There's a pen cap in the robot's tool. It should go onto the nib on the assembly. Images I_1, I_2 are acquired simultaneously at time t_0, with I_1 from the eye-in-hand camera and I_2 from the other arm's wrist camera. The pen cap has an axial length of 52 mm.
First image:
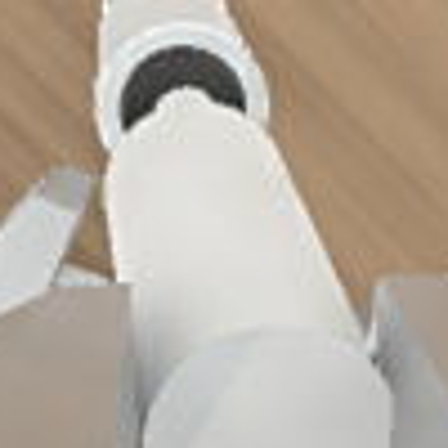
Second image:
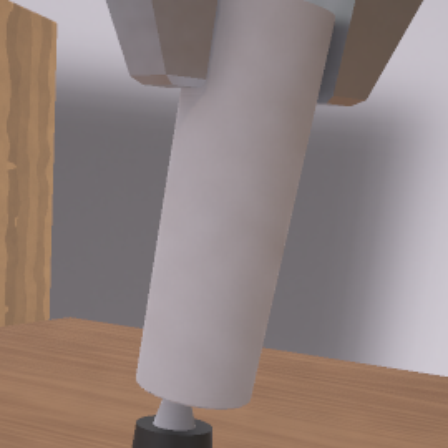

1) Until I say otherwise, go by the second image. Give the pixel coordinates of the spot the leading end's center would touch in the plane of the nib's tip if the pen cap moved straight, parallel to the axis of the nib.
(191, 404)
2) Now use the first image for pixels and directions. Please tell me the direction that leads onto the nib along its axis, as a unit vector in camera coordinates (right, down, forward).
[-0.04, -0.32, 0.95]
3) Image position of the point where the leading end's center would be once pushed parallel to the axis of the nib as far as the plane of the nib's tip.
(193, 181)
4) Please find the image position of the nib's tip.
(188, 130)
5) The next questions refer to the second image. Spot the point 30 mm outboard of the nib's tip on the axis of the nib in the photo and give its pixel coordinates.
(193, 201)
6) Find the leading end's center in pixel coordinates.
(193, 389)
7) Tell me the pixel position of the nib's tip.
(176, 396)
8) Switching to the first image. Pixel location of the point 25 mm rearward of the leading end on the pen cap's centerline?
(224, 286)
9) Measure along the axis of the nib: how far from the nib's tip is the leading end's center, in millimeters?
2.4 mm
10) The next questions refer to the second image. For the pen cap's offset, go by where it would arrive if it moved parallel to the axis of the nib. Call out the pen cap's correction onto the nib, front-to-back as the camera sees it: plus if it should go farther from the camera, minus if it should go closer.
+4.8 mm
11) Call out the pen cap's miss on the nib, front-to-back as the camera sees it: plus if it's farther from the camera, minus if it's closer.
-4.8 mm
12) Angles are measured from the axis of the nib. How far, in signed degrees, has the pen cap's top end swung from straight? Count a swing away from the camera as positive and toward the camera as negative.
-5°
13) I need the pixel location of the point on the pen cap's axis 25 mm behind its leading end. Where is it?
(224, 224)
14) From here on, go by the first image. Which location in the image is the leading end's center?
(194, 187)
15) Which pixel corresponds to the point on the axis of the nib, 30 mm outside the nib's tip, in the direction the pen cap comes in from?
(205, 201)
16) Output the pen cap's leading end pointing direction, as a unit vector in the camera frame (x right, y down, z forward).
[-0.09, -0.43, 0.90]
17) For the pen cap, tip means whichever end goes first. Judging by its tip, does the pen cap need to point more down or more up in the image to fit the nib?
down
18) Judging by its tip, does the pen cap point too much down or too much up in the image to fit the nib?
up
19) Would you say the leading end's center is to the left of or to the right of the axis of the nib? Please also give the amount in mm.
0.5 mm right
